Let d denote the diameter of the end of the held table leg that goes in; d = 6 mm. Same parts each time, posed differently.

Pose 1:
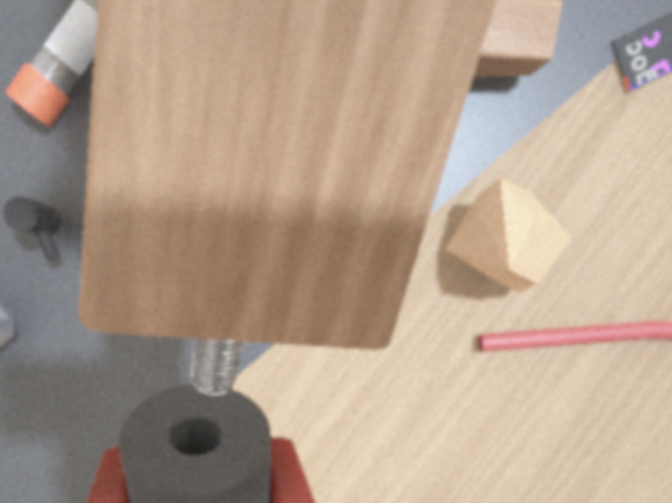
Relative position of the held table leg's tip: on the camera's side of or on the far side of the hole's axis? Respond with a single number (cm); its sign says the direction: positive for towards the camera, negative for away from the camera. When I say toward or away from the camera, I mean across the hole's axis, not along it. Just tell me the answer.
-0.14
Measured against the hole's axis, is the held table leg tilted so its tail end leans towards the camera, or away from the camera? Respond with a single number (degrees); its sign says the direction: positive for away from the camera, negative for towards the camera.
-10

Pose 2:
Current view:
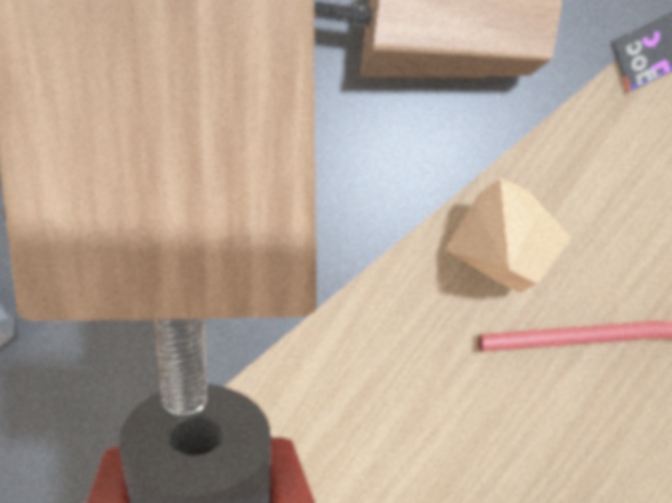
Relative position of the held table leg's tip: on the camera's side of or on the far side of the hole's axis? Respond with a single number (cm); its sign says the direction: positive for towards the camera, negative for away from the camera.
-0.19
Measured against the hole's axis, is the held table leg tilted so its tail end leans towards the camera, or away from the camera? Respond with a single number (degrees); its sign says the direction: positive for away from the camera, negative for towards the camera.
3

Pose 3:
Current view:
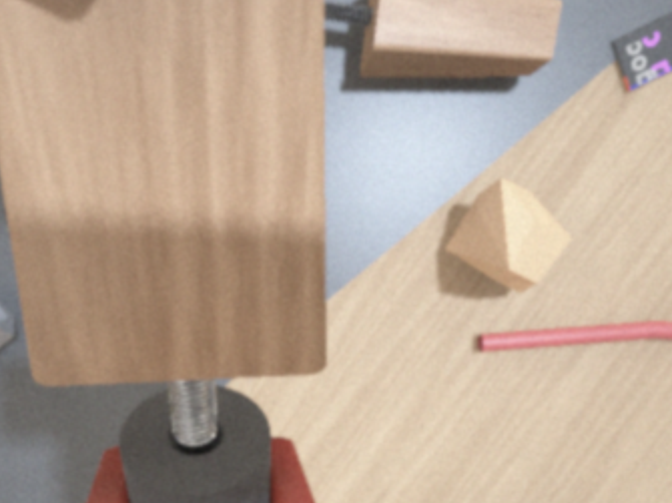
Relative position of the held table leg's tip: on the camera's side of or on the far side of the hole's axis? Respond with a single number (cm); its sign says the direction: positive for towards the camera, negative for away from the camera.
0.00
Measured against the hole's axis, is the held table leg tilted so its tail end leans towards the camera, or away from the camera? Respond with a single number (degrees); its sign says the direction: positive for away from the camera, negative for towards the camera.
-1

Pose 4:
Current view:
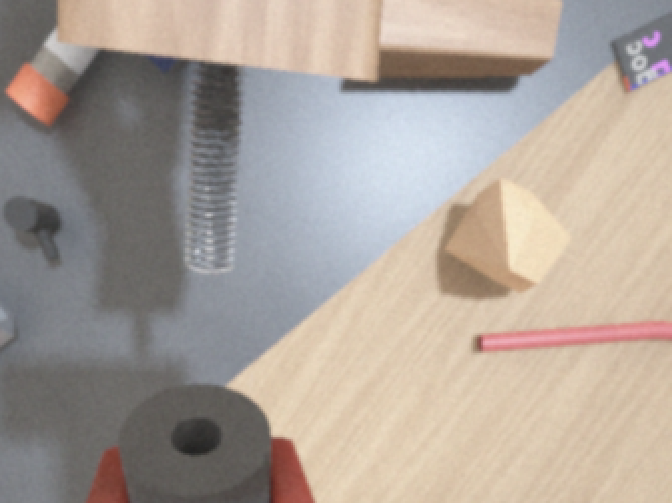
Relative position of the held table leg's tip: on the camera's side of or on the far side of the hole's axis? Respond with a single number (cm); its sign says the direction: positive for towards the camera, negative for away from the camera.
-0.81
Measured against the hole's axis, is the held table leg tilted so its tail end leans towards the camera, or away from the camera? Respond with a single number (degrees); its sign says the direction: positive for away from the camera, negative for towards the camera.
13
